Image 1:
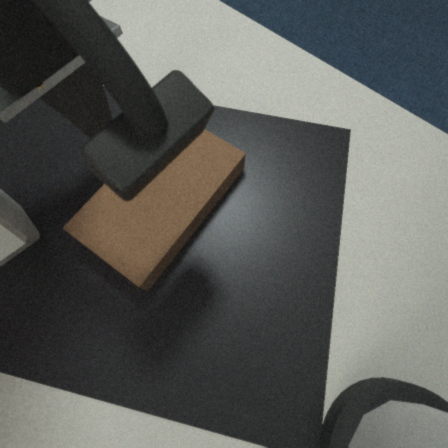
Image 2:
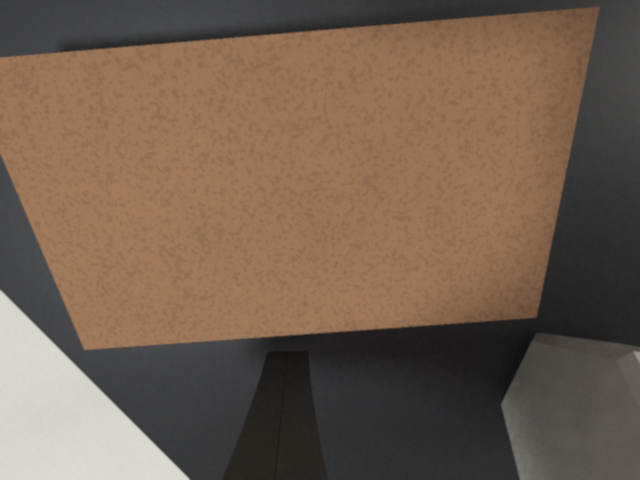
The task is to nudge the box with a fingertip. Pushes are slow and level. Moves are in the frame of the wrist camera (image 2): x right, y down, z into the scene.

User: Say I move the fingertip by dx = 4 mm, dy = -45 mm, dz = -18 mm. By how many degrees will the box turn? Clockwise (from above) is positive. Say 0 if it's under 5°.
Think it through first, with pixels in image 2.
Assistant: The push goes from (288, 355) to (297, 224).
In image 2, it goes mostly up.
The center of mass is at (297, 198). Projected to the push's height, it's at (297, 193).
The push's line passes through the center of mass.
Pushing up, through the center of mass, slides it with almost no turn.
Answer: 0
